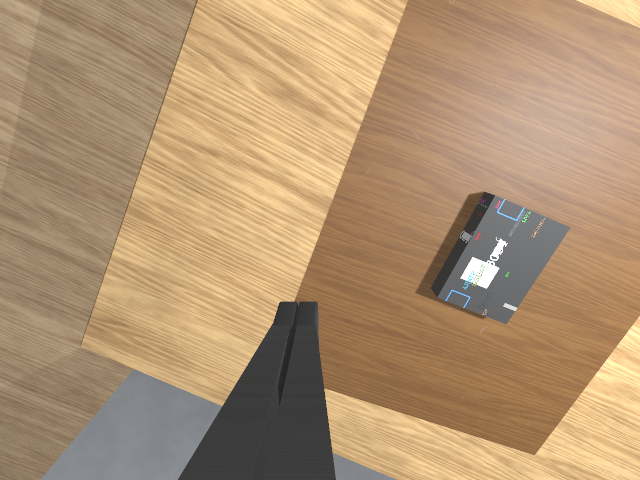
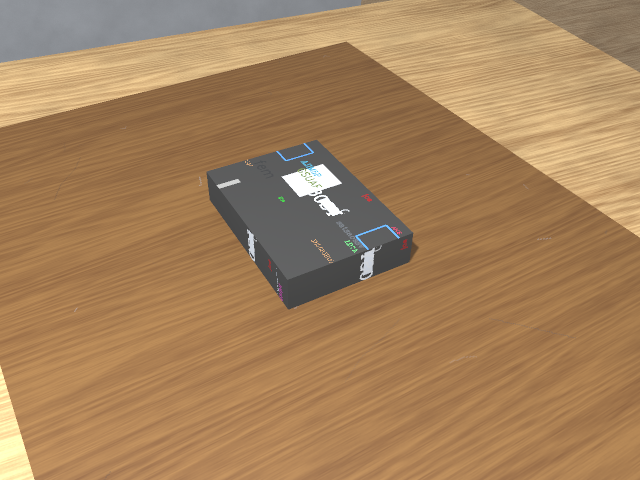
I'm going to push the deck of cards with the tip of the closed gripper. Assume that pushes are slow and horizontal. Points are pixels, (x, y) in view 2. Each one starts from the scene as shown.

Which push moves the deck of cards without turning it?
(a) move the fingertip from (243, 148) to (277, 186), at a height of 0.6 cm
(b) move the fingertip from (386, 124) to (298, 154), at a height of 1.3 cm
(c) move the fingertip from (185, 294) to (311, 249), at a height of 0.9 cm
(a)

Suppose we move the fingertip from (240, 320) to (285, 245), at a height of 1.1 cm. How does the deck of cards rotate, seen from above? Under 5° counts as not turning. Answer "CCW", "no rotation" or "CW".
CCW

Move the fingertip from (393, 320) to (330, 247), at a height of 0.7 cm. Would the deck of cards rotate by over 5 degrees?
No.
